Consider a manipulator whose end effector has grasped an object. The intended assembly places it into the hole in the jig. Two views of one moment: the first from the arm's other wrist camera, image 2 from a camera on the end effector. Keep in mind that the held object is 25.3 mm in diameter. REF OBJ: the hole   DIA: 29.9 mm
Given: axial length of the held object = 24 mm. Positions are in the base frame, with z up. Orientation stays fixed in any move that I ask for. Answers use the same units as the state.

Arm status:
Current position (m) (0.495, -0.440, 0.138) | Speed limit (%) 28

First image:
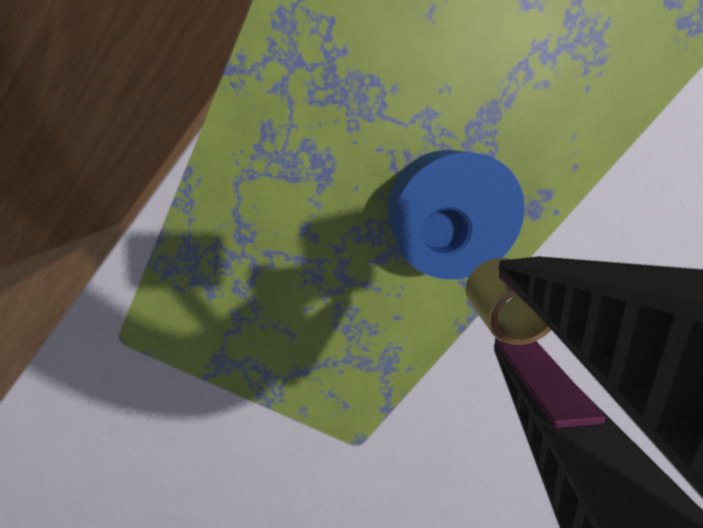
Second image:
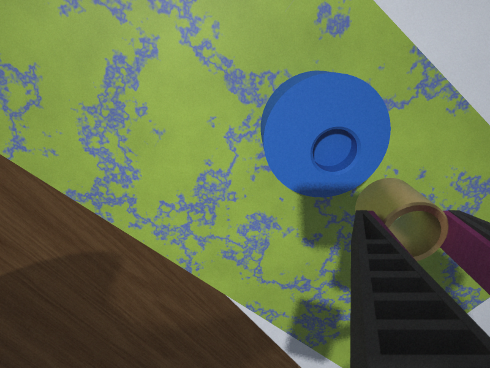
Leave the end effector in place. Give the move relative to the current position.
(0.000, 0.000, 0.000)
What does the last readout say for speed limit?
28%
